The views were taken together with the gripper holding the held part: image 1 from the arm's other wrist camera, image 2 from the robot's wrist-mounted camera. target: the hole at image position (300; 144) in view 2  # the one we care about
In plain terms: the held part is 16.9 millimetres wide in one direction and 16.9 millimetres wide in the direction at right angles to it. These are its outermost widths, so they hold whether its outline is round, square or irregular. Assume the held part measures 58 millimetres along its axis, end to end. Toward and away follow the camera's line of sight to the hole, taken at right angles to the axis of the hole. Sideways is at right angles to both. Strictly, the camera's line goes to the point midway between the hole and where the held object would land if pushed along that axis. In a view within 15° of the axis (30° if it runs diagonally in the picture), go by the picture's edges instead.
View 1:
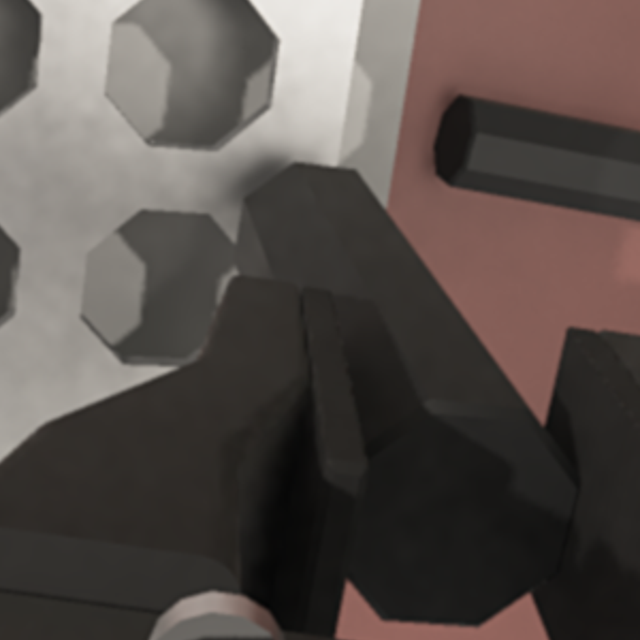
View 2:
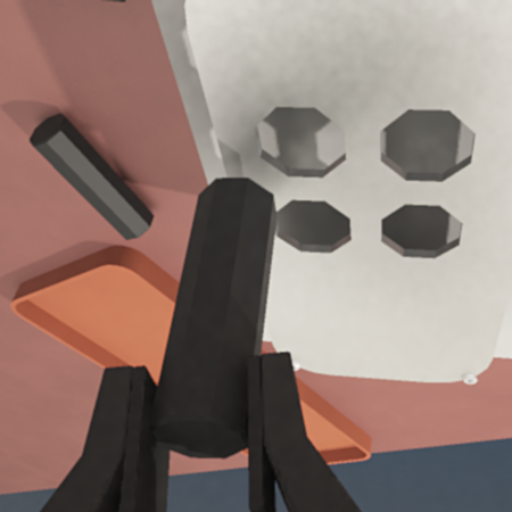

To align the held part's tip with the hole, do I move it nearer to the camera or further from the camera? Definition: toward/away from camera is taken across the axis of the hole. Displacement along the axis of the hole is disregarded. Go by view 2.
Nearer
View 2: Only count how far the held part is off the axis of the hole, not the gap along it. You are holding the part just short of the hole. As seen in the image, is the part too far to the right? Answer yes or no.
No
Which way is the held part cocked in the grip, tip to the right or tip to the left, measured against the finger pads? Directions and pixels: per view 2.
Right
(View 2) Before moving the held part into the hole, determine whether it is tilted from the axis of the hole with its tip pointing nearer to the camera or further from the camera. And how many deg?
3° further
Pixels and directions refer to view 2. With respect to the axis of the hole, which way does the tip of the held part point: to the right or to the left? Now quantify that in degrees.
4° left
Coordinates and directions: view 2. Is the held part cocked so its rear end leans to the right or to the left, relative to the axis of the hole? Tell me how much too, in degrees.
4° right
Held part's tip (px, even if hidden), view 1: [311, 235]
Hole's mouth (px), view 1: [165, 289]
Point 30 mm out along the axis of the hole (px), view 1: [211, 401]
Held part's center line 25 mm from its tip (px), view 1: [356, 324]
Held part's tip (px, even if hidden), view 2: [238, 203]
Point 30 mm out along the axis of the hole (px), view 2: [277, 251]
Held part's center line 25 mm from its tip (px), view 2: [224, 291]
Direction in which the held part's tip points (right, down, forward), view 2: [0.05, -0.82, 0.57]
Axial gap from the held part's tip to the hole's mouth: 8.4 mm
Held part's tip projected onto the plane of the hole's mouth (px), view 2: [245, 177]
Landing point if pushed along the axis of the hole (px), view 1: [293, 213]
